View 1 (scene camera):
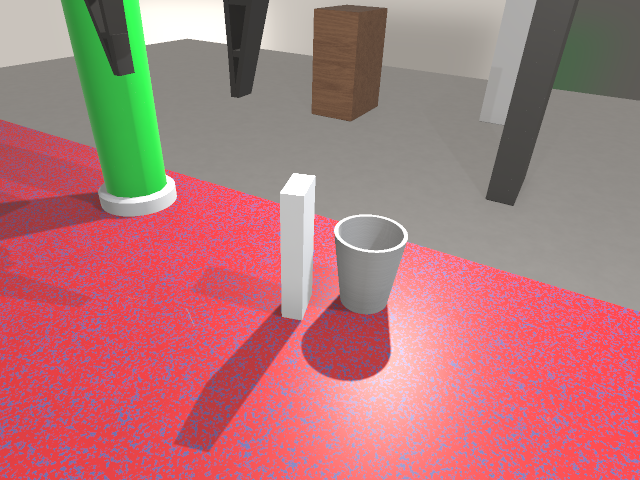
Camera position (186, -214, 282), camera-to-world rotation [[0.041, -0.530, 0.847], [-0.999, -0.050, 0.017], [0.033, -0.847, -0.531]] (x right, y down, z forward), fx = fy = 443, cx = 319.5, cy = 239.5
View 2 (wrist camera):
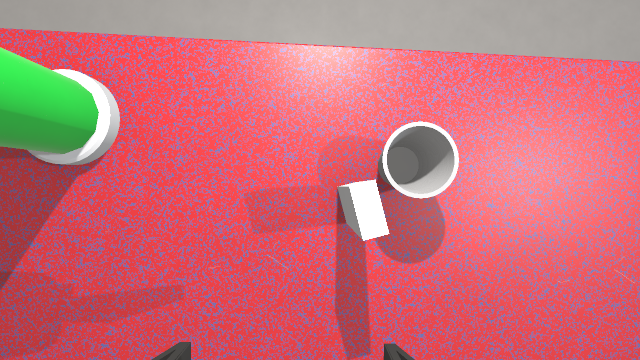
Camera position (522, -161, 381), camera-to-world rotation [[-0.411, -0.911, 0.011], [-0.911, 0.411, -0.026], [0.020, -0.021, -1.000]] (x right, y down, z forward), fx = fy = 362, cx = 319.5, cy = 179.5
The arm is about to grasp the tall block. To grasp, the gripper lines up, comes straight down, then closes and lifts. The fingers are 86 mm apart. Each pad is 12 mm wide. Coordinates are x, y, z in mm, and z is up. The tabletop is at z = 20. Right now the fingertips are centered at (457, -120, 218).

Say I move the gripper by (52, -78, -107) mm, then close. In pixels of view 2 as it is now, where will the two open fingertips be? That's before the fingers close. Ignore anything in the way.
(307, 181) and (421, 182)

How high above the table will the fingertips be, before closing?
90 mm

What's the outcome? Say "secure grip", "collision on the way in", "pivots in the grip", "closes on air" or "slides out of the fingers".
secure grip
